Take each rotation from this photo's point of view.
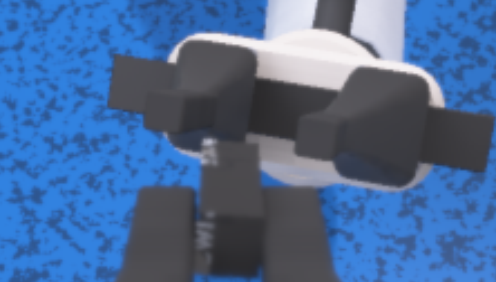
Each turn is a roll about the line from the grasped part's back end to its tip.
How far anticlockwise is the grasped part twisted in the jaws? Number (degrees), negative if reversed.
-5
